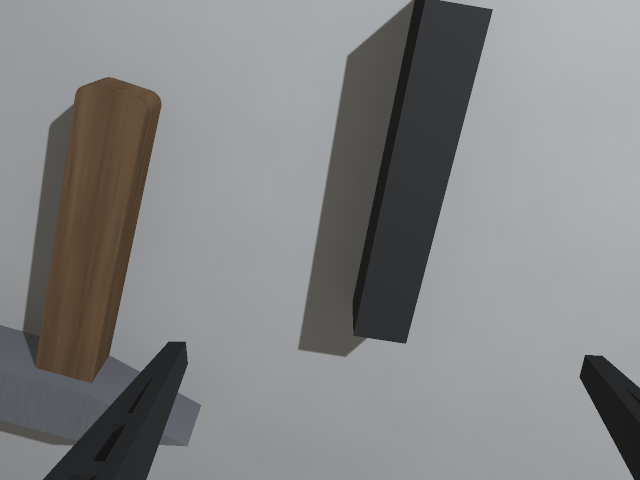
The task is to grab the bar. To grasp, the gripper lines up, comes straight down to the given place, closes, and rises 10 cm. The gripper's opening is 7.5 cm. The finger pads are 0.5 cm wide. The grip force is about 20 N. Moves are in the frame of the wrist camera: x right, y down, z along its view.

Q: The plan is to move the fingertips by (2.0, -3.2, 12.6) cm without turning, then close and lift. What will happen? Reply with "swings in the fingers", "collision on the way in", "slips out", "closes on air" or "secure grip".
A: closes on air

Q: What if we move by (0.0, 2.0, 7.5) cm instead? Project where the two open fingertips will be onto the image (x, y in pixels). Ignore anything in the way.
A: (241, 369) and (473, 377)

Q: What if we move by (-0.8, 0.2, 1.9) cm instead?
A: (171, 345) and (506, 356)

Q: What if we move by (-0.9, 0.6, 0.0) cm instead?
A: (142, 382) and (536, 395)

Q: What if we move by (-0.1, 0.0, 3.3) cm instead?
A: (213, 326) and (514, 336)

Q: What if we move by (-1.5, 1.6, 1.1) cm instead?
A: (129, 416) and (487, 430)

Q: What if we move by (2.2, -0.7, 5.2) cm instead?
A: (308, 293) and (575, 301)
